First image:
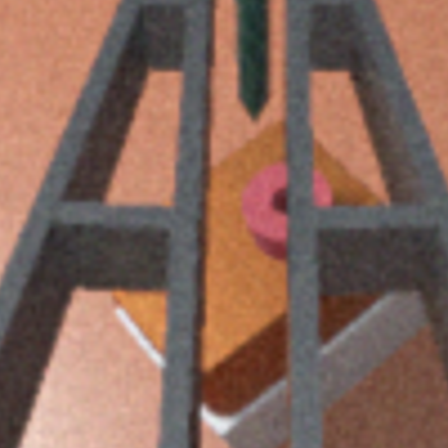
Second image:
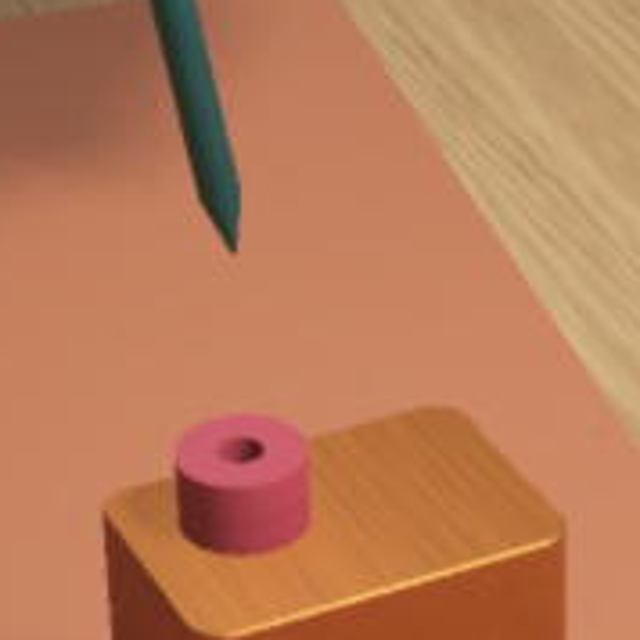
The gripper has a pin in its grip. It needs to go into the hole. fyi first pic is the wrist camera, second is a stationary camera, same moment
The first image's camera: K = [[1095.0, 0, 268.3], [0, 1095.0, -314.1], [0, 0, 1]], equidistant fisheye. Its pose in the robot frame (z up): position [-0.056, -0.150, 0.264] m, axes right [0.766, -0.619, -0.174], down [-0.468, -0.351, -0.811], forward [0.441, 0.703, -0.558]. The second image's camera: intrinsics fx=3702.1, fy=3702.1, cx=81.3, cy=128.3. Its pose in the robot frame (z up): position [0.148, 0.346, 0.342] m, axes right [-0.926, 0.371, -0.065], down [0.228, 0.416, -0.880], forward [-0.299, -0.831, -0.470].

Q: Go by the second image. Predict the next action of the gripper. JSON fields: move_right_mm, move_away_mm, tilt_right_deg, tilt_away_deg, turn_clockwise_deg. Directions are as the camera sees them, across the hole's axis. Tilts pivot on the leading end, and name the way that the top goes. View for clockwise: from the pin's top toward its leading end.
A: {"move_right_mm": -0.5, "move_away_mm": 0.2, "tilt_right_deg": 10, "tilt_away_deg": -3, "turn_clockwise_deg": 0}
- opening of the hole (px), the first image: (286, 200)
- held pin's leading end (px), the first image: (254, 120)
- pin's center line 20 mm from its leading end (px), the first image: (253, 57)
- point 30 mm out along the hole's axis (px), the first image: (259, 124)
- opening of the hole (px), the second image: (240, 450)
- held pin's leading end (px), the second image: (234, 253)
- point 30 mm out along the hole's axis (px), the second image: (230, 259)
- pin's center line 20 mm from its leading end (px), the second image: (201, 119)
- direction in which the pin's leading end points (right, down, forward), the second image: [0.23, 0.88, 0.41]
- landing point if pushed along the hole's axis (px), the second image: (244, 451)
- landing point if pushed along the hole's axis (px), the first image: (283, 200)
